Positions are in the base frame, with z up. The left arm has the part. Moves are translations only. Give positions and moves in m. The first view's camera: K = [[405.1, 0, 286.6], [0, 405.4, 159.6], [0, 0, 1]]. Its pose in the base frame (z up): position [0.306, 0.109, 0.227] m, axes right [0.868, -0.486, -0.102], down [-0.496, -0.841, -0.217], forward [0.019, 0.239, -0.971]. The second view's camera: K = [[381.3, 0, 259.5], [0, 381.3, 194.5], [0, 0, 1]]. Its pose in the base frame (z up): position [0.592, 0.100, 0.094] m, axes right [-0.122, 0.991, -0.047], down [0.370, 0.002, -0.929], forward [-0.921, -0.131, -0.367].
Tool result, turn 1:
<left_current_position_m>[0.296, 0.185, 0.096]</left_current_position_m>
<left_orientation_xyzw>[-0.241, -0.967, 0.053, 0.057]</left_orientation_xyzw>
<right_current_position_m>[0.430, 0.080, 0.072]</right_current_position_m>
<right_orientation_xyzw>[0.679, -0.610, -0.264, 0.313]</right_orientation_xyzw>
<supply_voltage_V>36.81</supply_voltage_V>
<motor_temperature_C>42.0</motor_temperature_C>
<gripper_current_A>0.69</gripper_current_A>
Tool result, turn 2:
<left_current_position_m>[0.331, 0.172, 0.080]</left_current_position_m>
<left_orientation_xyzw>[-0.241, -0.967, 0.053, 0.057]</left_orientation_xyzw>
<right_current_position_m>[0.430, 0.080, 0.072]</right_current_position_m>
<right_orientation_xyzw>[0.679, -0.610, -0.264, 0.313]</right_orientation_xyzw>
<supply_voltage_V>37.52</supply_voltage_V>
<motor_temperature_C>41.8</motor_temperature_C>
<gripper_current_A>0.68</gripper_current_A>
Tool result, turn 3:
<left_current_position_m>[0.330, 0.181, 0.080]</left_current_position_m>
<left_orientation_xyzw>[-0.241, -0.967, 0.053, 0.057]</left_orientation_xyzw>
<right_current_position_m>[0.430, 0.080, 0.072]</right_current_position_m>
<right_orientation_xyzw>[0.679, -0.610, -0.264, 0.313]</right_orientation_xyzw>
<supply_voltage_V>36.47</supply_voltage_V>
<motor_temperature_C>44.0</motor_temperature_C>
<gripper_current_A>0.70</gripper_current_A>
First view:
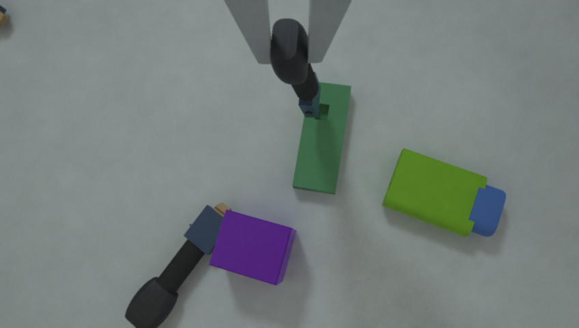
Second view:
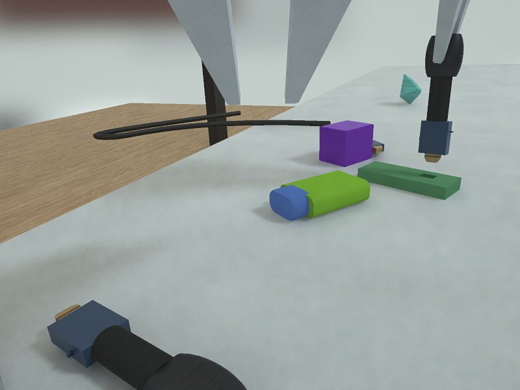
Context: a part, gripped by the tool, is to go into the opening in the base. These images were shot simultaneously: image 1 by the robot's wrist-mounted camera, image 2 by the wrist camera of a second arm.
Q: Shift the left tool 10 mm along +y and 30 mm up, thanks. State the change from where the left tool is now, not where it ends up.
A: [0.000, 0.010, 0.030]

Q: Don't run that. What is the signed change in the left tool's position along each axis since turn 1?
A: [0.034, -0.004, -0.016]

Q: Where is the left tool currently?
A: [0.330, 0.181, 0.080]
